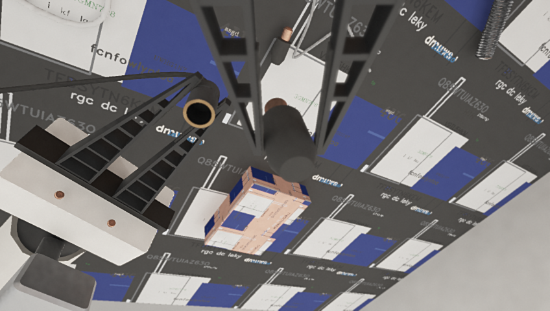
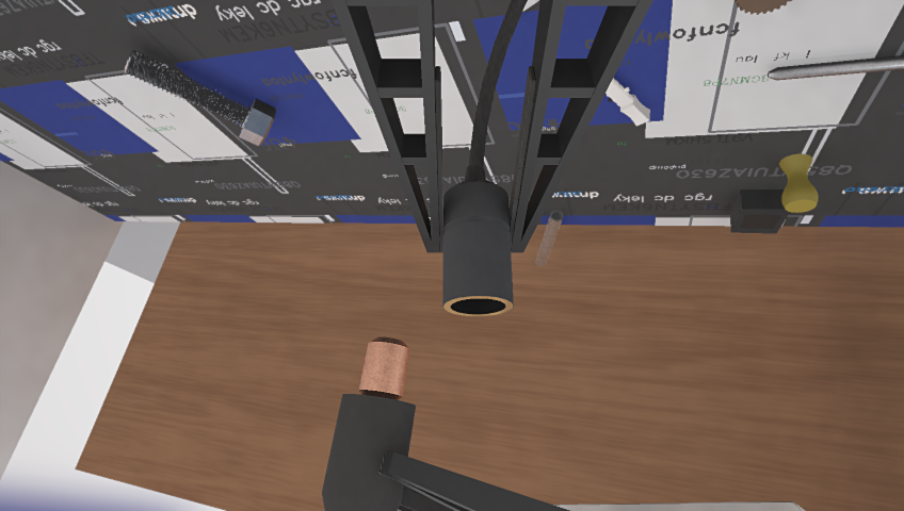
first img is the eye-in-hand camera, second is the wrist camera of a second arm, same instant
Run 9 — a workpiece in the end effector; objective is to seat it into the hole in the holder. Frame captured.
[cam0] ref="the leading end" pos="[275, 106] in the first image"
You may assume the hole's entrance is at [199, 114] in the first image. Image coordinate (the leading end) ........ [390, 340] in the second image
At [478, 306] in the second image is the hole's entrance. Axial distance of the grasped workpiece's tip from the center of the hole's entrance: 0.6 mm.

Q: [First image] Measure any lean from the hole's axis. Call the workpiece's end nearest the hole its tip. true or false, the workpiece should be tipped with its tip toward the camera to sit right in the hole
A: false
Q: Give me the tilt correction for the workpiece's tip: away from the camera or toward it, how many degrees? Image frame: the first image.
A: Away from the camera, 4°
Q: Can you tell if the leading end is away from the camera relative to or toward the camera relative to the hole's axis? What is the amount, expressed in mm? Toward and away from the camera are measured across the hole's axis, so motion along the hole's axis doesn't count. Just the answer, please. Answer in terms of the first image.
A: 8 mm toward
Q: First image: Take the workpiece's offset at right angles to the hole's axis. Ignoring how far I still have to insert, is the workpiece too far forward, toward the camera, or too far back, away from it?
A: It's too far forward.
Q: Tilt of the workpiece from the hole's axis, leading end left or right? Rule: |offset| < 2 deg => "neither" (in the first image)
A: Left
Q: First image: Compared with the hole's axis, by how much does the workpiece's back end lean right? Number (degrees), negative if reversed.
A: +6
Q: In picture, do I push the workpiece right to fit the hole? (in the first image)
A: No
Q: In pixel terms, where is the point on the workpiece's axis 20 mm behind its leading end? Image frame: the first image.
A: [284, 132]
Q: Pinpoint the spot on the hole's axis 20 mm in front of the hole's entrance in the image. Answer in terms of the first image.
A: [191, 137]
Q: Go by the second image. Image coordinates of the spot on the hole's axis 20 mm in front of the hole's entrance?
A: [480, 415]
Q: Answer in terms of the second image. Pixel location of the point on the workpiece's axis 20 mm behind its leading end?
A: [374, 427]
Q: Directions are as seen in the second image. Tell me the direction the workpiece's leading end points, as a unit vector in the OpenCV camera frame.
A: [0.13, -0.92, 0.37]
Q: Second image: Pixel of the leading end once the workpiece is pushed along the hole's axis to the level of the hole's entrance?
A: [390, 338]
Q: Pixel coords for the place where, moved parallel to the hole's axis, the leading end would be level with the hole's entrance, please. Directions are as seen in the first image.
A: [275, 105]
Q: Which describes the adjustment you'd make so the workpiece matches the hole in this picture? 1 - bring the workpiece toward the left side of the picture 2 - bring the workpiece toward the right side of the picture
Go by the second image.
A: 2
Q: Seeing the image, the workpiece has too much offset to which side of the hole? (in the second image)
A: The left
